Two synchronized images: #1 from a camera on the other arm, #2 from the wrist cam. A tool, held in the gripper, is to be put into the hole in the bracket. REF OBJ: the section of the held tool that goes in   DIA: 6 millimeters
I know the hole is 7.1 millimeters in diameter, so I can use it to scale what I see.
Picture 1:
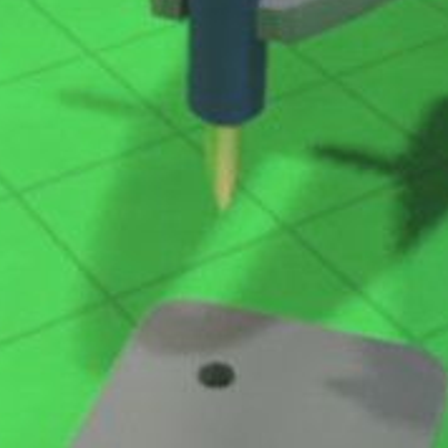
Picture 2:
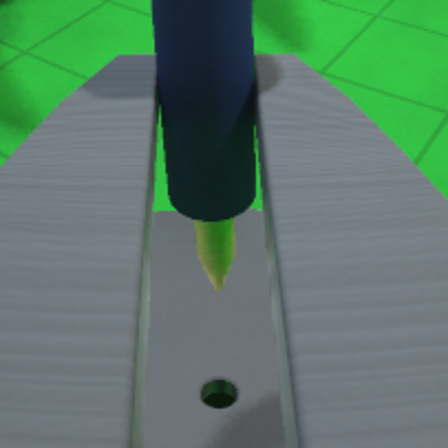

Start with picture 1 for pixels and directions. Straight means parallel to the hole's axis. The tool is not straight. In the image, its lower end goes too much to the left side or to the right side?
left
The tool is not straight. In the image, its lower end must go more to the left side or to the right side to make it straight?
right
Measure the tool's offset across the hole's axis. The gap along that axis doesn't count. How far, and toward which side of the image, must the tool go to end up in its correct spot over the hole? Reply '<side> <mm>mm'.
left 1mm
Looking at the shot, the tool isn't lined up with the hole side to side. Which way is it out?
Right
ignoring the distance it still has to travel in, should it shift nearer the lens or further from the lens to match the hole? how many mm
nearer the lens, 3 mm
